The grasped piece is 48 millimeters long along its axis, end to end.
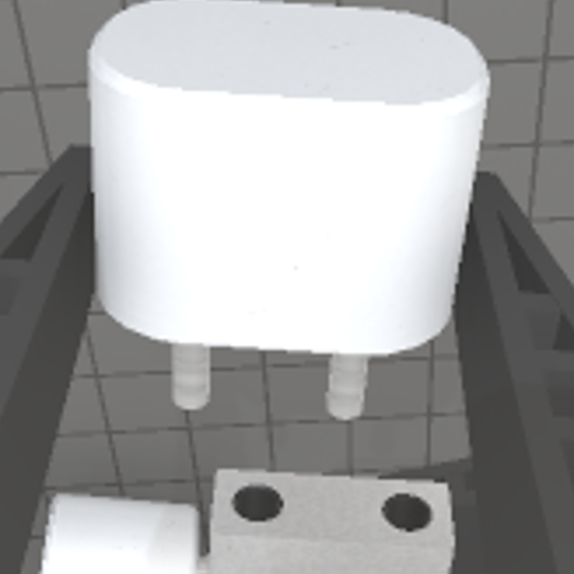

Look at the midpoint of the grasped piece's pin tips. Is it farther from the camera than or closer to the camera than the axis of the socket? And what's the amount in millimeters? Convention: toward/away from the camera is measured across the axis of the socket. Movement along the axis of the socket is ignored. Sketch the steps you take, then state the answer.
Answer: Tip at [267, 405], socket at [332, 507]
Gap along the axis ≈ 12.1 mm
Pushed straight in, it lands at [263, 475]
Its miss has a component of 25.1 px farther from the camera
Scale that way ≈ 5.67 px/mm
Offset = 25.1 / 5.67 = 4.4 mm
Answer: Farther, 4.4 mm
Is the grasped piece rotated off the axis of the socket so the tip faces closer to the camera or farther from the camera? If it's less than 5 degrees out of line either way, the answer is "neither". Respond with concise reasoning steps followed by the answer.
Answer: Tip at [267, 405]
30 mm back along its center line: [281, 199]
If it were straight, that would be at [281, 199]
The difference has a component of 0.0 px farther from the camera
At about 4.73 px/mm, that's 0.0 / 4.73 = 0.0 mm
Its back end leans asin(0.0 / 30) = 0° that way
Answer: neither
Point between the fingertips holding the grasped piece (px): [280, 207]
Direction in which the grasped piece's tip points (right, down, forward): [-0.06, 0.83, 0.55]
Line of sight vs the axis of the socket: 44 degrees
